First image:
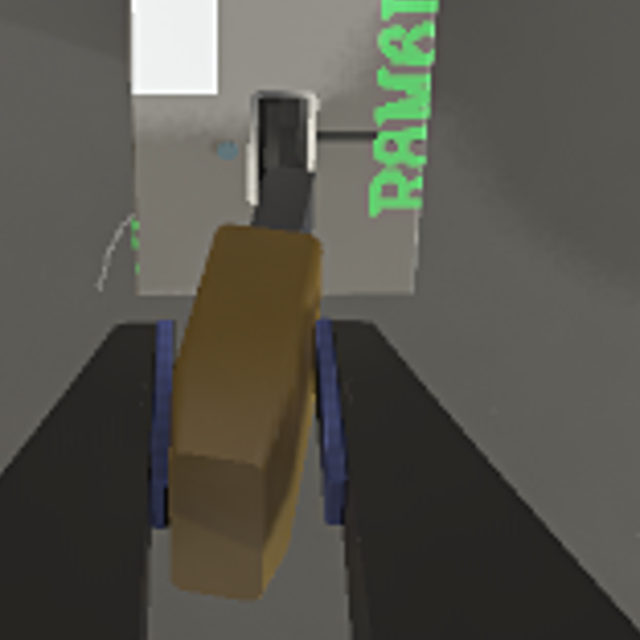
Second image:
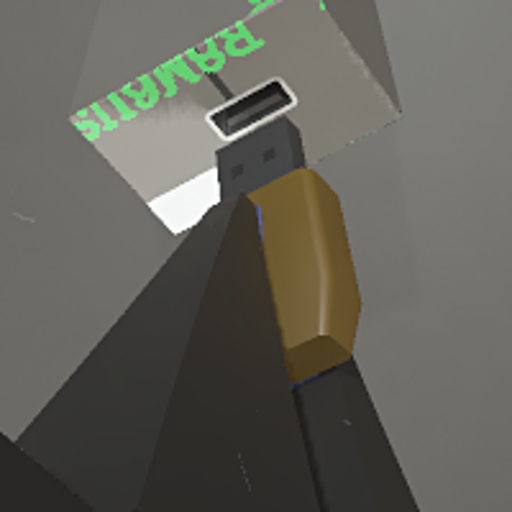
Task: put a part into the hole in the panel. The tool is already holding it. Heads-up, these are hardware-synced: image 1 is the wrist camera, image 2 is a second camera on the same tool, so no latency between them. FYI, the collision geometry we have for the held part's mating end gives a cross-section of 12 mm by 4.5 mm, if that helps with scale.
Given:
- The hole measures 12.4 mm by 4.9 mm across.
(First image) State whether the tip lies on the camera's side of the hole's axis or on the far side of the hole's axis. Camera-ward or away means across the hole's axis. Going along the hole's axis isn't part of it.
Far side

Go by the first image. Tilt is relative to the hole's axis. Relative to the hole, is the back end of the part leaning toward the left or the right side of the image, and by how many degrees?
Toward the left side, 11 degrees

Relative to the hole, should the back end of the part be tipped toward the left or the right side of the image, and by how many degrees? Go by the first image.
Toward the right side, 11 degrees

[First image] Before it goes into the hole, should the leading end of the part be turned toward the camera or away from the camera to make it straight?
toward

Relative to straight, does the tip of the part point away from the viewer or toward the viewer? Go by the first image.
away
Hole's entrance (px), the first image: (282, 149)
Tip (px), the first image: (289, 218)
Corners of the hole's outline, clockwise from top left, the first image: (258, 96), (309, 96), (305, 200), (255, 200)
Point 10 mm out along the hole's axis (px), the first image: (287, 218)
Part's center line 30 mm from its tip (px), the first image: (227, 481)
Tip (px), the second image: (257, 140)
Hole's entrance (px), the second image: (251, 109)
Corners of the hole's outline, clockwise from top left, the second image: (208, 116), (276, 79), (294, 101), (226, 137)
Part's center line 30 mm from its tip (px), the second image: (284, 333)
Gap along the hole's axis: 8.6 mm
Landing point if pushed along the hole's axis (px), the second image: (257, 104)
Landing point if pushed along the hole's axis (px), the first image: (285, 159)
